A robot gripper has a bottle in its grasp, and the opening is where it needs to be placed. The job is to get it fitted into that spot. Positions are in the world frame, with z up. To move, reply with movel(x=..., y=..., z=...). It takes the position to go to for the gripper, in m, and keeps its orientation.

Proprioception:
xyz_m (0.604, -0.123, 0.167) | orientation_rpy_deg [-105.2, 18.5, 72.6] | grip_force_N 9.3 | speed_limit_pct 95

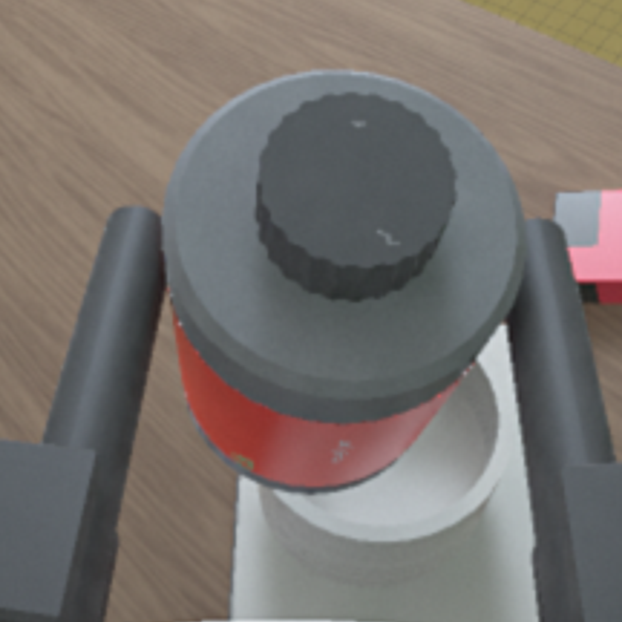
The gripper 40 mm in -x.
movel(x=0.564, y=-0.123, z=0.167)
